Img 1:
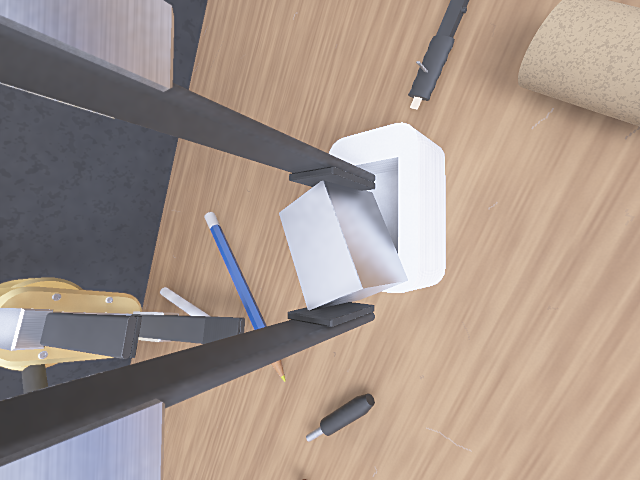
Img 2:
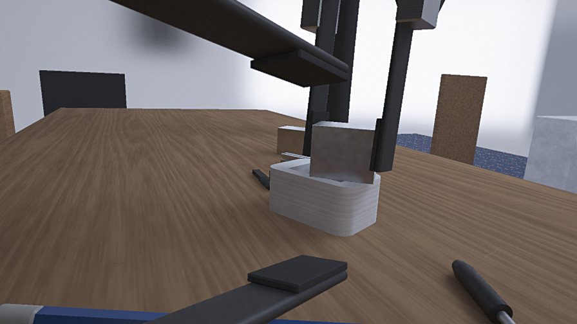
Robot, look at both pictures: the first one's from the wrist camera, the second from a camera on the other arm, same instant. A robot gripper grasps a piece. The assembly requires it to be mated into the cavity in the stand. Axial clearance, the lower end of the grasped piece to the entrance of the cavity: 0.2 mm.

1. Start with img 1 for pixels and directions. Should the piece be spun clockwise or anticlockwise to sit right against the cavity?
clockwise
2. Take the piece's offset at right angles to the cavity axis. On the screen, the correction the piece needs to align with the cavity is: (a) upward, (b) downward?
(a) upward
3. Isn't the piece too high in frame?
No
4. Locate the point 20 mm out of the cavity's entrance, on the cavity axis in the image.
x=338, y=207
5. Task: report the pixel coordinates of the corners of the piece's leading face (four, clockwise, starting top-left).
x=331, y=219, x=372, y=192, x=408, y=280, x=359, y=300
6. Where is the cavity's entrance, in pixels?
x=367, y=212
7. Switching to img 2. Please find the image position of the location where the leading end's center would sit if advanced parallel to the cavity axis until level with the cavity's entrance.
x=343, y=175
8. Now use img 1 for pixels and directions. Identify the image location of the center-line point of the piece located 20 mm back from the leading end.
x=337, y=246
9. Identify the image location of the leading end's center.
x=366, y=246
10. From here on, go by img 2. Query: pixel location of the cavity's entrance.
x=325, y=171
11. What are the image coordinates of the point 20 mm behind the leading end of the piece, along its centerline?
x=346, y=144
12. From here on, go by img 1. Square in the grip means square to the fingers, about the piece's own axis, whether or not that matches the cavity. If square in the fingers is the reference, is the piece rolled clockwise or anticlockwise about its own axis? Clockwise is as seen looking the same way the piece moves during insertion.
Anticlockwise
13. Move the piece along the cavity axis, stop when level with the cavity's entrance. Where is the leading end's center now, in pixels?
x=366, y=246
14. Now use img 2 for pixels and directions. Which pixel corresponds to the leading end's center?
x=343, y=175
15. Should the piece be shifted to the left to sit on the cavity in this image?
Yes
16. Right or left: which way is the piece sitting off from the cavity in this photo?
right
